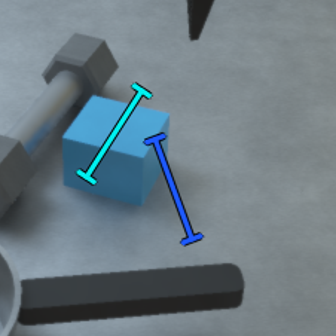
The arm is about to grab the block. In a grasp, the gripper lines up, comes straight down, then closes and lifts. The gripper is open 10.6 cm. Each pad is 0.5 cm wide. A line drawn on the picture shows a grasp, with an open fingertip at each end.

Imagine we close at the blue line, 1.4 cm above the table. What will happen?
A finger catches its edge, and pushes it aside.
